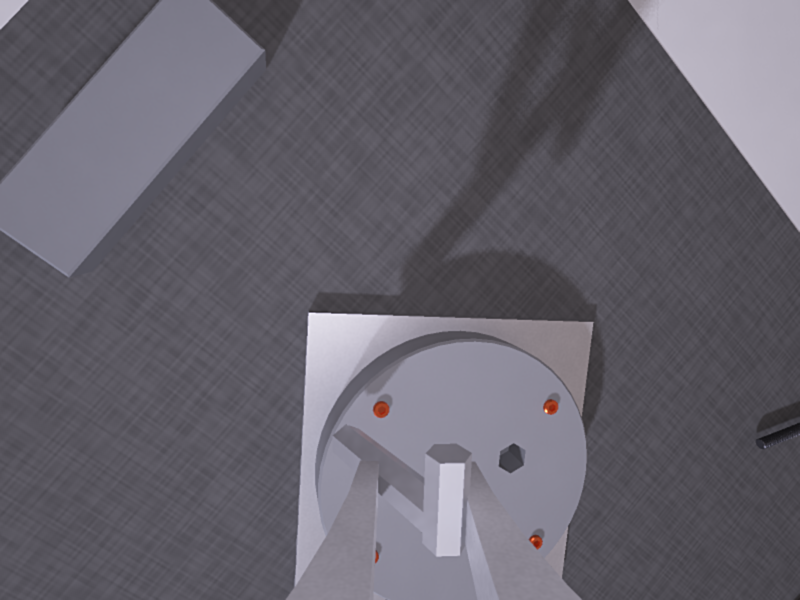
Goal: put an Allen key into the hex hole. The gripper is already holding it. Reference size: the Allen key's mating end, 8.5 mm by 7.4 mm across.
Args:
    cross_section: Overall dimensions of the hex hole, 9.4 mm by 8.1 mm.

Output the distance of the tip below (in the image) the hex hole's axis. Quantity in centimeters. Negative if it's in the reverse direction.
-1.4
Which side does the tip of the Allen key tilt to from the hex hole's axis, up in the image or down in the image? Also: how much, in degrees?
up, 3°
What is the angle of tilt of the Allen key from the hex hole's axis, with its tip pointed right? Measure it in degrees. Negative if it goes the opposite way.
-20
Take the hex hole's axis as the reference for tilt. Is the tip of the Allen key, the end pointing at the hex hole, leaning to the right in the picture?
No
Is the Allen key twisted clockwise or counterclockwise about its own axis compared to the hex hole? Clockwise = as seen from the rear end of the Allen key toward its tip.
counterclockwise
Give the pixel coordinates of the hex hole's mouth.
[512, 458]
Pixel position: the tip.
[344, 439]
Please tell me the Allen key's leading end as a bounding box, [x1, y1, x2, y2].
[333, 426, 356, 452]
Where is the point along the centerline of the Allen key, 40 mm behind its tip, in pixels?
[448, 524]
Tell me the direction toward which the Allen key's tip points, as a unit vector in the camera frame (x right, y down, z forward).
[-0.56, -0.17, 0.81]
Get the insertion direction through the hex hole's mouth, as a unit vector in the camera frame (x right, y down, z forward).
[-0.24, -0.14, 0.96]
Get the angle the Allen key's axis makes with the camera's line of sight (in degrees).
38°
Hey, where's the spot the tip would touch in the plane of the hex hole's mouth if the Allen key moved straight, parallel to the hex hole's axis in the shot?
[341, 427]
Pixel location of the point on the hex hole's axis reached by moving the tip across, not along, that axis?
[524, 470]
